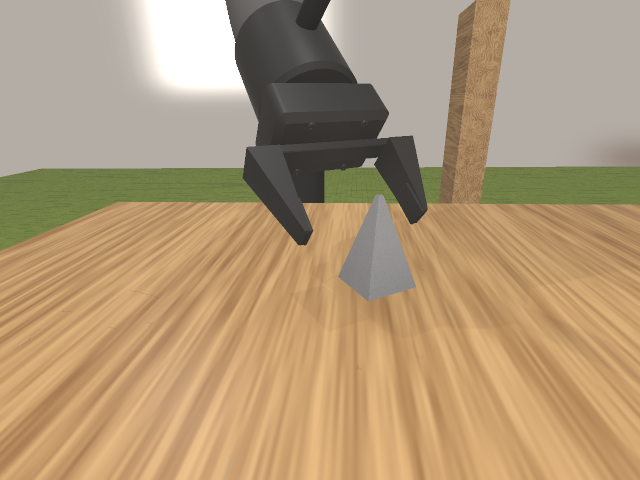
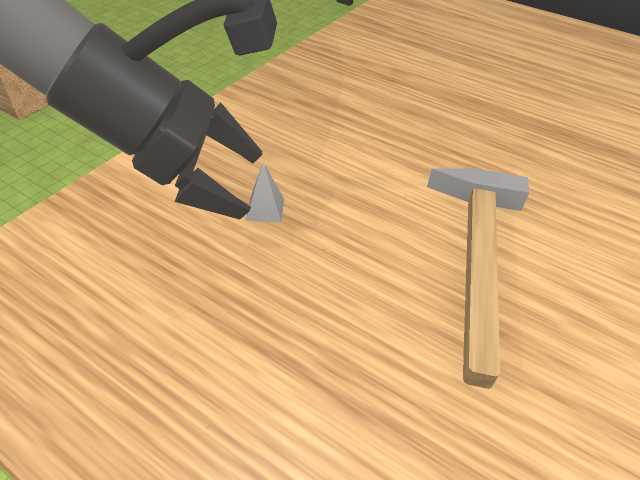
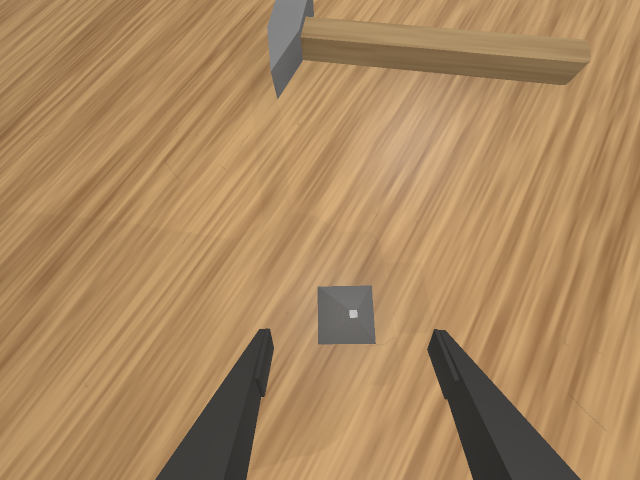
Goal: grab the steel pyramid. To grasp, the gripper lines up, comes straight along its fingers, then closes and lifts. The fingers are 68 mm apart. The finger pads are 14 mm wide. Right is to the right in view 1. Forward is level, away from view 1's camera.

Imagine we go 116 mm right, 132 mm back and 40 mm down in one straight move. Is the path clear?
No.
